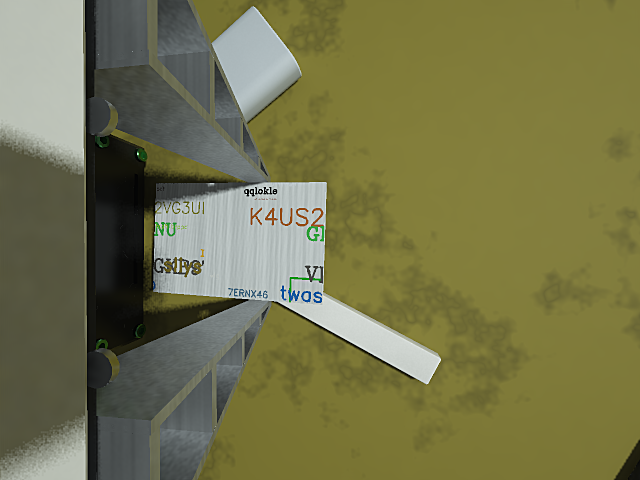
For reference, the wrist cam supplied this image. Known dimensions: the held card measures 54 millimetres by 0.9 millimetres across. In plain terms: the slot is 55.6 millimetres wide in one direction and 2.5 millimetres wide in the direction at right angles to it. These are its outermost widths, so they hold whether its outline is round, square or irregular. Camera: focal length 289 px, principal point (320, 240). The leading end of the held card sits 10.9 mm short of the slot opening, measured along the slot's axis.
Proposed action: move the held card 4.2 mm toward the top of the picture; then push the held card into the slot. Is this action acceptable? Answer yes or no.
No. Tilt the held card's tail end 2° away from the viewer, pivoting on its tip. Then make that move, and push it straight in.
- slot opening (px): (135, 229)
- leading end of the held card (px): (154, 237)
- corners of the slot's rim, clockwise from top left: (134, 173), (138, 174), (137, 283), (133, 284)
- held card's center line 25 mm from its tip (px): (200, 239)
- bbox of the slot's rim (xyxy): [133, 173, 138, 284]
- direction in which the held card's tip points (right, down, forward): [-0.98, -0.03, 0.19]
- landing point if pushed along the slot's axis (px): (135, 237)
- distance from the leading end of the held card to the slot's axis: 4.2 mm
